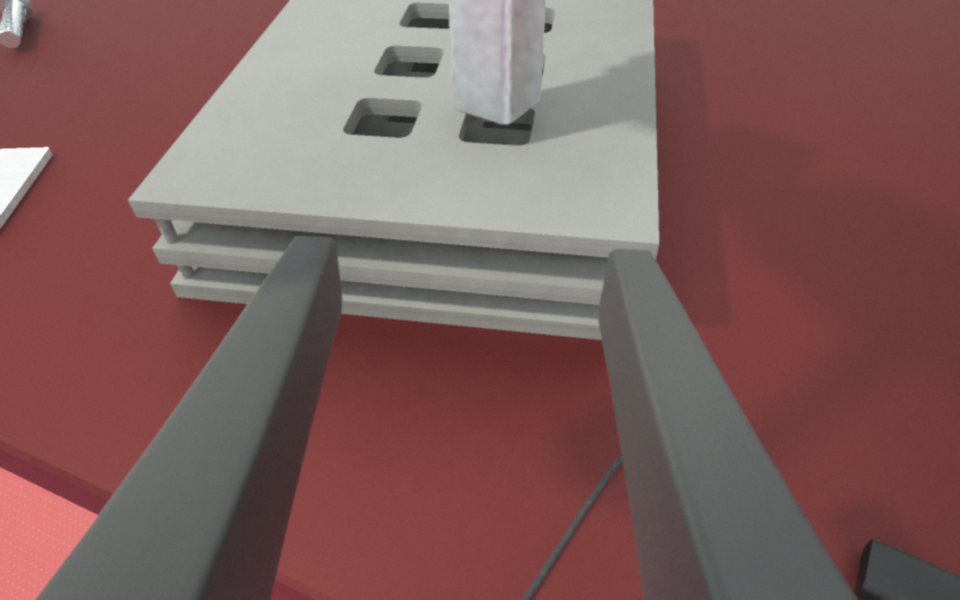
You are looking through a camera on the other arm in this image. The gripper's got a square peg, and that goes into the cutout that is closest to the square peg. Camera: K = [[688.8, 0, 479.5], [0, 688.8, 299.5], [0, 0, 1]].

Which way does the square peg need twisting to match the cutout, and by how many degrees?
Counterclockwise, 25°
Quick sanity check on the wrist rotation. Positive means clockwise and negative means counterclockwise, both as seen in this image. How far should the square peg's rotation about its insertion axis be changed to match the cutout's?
-25°
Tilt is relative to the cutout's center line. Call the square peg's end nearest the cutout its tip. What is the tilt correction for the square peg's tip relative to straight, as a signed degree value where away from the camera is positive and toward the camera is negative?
+4°
